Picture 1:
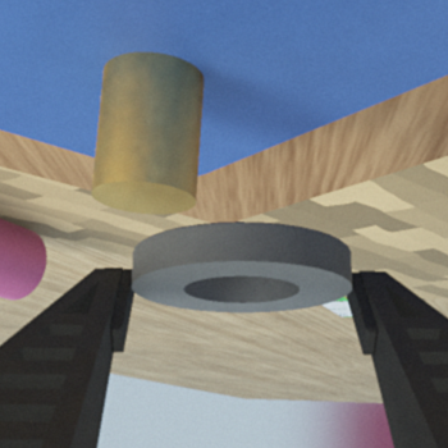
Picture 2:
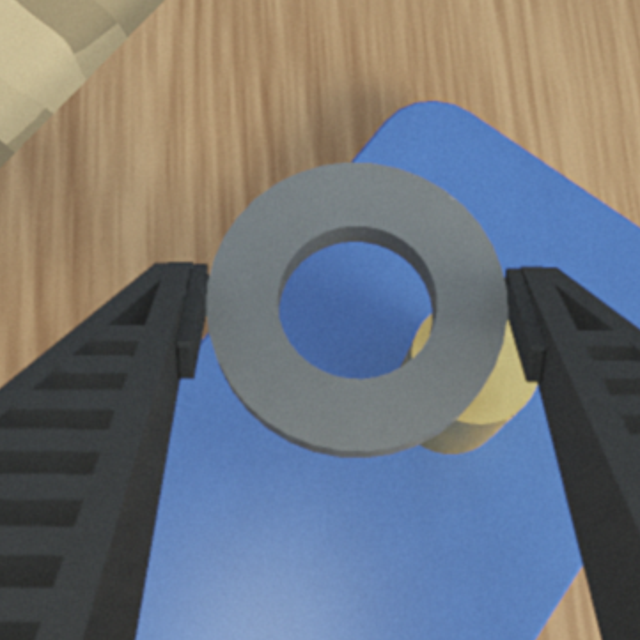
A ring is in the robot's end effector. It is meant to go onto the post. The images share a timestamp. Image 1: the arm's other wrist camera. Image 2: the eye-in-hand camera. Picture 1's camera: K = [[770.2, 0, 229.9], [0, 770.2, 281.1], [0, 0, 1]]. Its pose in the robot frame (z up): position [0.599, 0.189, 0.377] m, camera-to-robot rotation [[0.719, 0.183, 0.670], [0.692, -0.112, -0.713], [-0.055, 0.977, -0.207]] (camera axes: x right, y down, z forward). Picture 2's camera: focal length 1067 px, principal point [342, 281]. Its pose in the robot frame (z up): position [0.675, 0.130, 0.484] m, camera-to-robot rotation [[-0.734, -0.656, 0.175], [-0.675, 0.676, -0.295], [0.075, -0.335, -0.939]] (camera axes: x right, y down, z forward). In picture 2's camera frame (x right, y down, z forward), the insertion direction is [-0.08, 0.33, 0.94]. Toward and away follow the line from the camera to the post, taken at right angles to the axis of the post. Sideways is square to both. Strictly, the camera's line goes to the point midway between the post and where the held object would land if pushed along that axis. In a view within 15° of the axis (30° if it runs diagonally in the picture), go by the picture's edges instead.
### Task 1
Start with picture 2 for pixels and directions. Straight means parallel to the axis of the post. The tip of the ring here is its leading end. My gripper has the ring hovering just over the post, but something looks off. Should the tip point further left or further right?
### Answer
Further left.

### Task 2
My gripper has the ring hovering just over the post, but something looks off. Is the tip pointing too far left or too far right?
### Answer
Too far right.

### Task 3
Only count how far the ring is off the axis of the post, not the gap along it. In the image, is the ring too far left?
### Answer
Yes

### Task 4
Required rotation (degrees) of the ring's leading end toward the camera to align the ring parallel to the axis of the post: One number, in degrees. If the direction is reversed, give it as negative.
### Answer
3
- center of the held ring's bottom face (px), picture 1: [241, 255]
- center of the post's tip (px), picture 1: [144, 198]
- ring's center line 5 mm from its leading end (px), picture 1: [241, 281]
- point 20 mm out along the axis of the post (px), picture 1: [135, 305]
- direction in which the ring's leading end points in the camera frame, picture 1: [0.01, -0.97, 0.24]
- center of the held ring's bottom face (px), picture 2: [355, 314]
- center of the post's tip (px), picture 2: [476, 359]
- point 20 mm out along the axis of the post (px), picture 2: [506, 319]
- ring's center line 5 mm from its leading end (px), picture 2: [357, 304]
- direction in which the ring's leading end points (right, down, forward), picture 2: [-0.03, 0.30, 0.95]
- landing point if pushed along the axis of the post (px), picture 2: [350, 332]
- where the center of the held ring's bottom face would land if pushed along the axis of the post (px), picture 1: [244, 211]

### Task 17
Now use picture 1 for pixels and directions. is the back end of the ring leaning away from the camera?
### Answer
no

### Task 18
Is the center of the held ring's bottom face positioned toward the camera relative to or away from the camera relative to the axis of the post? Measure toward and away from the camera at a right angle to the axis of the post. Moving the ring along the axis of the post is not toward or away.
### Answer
away
